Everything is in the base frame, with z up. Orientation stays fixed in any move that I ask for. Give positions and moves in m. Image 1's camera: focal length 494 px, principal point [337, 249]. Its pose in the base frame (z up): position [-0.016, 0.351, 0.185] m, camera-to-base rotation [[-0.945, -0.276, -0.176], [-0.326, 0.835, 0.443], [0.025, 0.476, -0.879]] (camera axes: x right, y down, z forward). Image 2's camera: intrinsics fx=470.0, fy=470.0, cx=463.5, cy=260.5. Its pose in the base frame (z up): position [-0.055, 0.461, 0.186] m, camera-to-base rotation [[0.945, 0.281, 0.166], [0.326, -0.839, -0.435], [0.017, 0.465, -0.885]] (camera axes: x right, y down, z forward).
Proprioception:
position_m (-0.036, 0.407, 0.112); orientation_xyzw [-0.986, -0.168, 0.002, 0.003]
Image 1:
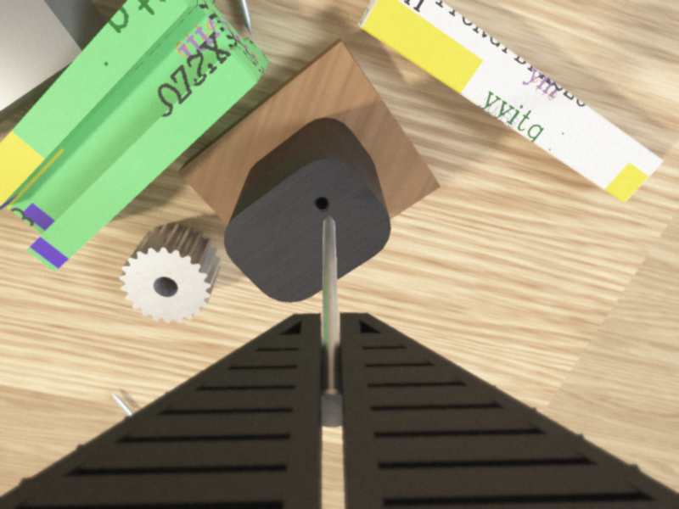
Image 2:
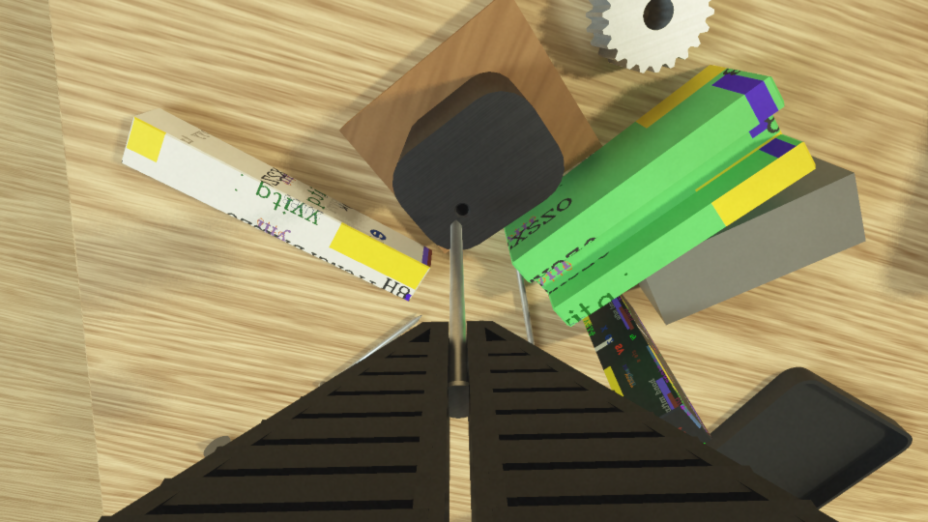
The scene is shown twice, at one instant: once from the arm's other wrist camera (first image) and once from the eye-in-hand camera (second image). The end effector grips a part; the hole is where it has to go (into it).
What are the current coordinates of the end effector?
(-0.036, 0.407, 0.112)

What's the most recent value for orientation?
[-0.986, -0.168, 0.002, 0.003]

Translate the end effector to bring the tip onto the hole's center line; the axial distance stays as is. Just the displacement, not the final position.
(0.002, 0.001, 0.000)
